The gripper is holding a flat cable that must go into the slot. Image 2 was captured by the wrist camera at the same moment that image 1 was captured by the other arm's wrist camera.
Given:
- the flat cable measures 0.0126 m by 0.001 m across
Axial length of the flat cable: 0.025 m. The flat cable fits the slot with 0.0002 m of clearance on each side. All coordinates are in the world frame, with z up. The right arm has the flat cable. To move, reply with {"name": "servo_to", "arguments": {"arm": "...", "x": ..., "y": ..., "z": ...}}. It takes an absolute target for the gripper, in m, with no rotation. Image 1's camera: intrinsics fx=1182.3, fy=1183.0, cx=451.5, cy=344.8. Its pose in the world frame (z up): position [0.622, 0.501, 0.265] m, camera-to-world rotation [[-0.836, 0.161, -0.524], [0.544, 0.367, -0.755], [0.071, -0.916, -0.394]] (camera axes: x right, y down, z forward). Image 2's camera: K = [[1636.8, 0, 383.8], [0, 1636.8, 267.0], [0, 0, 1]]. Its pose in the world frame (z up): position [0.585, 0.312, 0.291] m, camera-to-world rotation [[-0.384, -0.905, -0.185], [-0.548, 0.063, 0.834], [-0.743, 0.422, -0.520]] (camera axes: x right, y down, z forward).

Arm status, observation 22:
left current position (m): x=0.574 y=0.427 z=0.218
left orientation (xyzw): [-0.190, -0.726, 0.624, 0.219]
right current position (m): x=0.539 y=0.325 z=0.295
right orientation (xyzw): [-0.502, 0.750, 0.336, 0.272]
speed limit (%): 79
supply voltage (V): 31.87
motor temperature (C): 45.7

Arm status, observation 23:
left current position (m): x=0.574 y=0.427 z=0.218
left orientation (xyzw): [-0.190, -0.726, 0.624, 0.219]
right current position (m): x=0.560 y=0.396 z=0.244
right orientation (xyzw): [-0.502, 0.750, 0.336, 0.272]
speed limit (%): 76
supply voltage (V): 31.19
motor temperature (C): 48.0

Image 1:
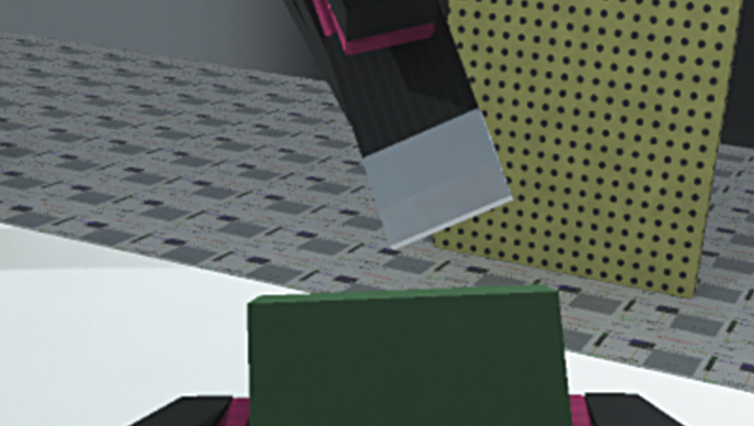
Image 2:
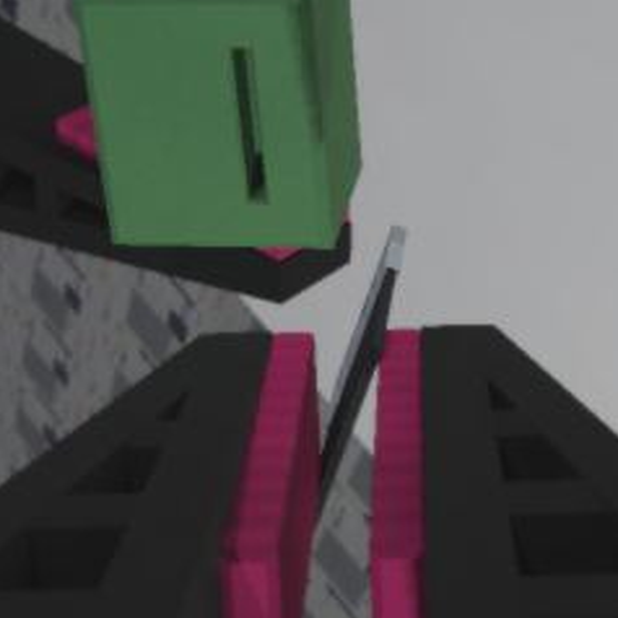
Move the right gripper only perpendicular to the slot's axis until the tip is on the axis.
{"name": "servo_to", "arguments": {"arm": "right", "x": 0.571, "y": 0.401, "z": 0.251}}
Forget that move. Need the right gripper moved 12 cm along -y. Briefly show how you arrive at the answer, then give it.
Now at x=0.560 y=0.396 z=0.244
Move by x=0.000 y=-0.120 z=0.000
x: 0.560 + 0.000 = 0.560
y: 0.396 - 0.120 = 0.276
z: 0.244 + 0.000 = 0.244
Final answer: {"name": "servo_to", "arguments": {"arm": "right", "x": 0.560, "y": 0.276, "z": 0.244}}
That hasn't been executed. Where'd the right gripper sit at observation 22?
x=0.539 y=0.325 z=0.295
